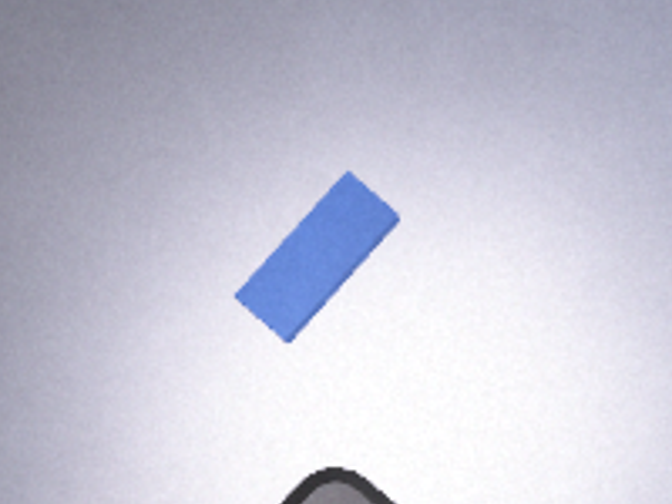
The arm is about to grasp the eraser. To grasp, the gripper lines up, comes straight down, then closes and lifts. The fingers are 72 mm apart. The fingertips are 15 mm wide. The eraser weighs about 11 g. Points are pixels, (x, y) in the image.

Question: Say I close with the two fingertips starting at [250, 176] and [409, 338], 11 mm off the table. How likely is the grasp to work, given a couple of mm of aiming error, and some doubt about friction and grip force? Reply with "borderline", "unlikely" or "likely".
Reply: borderline
